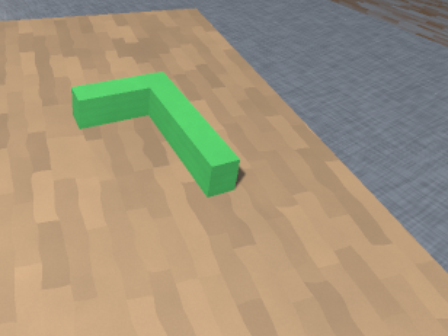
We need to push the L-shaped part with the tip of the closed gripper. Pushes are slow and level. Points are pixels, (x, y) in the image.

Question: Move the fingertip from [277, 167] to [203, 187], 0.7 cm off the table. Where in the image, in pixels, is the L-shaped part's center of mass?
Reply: [157, 118]

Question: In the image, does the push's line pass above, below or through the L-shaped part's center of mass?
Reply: Below it

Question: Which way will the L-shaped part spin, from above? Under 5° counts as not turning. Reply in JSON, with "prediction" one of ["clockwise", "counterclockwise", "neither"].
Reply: {"prediction": "clockwise"}
